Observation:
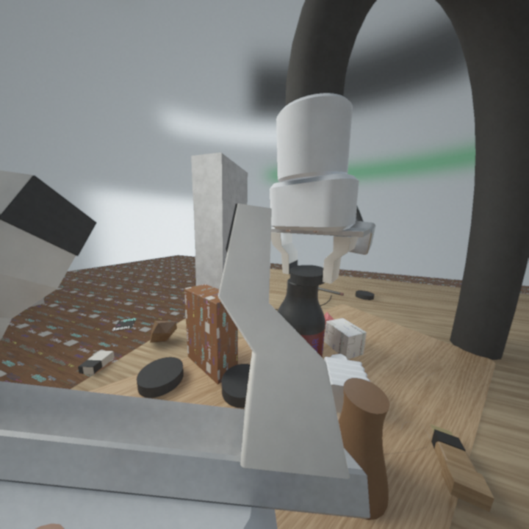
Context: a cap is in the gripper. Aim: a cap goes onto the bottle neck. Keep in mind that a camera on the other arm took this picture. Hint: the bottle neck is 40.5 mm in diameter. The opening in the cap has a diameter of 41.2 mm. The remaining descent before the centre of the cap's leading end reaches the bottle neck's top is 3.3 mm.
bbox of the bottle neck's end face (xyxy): [287, 277, 318, 285]
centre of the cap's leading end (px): (307, 279)
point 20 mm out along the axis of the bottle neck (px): (304, 265)
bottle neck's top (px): (302, 280)
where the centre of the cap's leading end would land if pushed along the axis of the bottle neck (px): (307, 281)
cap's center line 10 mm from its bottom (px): (307, 271)
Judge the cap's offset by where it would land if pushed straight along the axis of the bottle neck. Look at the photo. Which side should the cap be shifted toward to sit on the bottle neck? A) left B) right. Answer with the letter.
A
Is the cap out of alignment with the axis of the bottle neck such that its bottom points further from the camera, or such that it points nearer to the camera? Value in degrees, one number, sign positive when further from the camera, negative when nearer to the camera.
+7
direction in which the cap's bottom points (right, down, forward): [0.05, 0.95, 0.30]
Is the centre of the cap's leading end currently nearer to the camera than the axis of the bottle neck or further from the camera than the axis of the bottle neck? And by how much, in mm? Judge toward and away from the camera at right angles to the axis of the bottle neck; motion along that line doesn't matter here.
Unclear from this view: somewhere between 6.0 mm nearer and 15.0 mm further. I'd look again from closer, or from another side.
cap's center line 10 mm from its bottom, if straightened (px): (308, 271)
